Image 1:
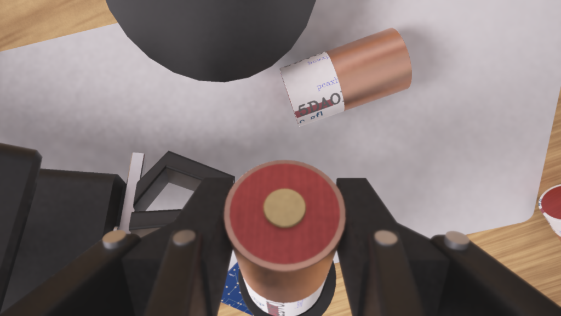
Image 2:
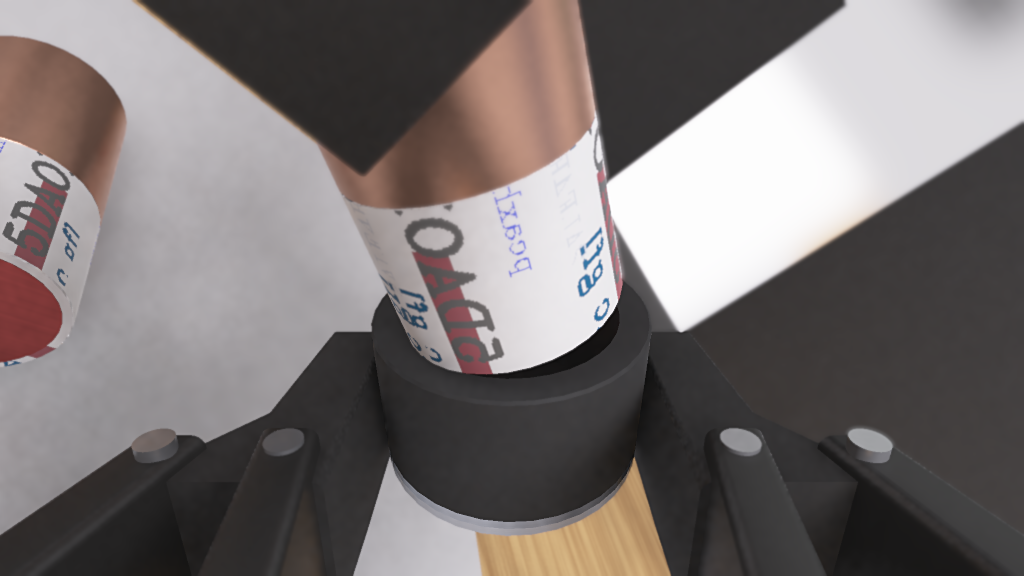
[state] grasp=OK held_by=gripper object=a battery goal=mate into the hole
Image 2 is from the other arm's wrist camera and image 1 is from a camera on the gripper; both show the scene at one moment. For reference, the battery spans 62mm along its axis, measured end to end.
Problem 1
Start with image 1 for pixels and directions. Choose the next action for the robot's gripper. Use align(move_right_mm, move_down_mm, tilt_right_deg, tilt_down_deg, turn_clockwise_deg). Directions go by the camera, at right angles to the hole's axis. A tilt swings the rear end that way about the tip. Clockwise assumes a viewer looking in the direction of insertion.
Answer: align(2.1, -0.1, 7, 13, 0)
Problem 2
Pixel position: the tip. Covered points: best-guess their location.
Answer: [284, 274]
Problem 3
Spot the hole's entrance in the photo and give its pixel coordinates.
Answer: [288, 274]
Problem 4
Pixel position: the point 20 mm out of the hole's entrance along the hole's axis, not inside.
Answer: [295, 272]
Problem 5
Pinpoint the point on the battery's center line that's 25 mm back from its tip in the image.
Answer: [284, 254]
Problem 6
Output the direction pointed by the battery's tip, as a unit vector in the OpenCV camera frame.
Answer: [0.01, 0.58, 0.81]
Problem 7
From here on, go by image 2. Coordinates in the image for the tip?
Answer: [511, 294]
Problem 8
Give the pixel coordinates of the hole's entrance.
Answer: [511, 310]
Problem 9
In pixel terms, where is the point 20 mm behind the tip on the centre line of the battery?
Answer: [475, 176]
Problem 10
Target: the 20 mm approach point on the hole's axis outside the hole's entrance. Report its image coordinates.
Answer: [510, 189]
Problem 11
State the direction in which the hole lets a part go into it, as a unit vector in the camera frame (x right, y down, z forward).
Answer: [0.01, 0.86, 0.51]
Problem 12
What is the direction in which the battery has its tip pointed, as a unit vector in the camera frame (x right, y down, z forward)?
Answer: [0.24, 0.77, 0.59]
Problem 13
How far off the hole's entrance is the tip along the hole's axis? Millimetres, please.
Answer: 4 mm
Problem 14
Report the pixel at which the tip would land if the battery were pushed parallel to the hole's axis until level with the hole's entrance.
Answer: [511, 317]
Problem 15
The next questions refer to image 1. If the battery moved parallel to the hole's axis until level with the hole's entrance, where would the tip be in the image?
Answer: [283, 274]
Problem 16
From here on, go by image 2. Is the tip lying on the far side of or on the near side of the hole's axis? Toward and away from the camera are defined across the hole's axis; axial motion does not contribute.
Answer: Near side
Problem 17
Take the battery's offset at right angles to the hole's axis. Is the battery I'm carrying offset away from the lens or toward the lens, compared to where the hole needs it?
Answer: It's offset toward the lens.
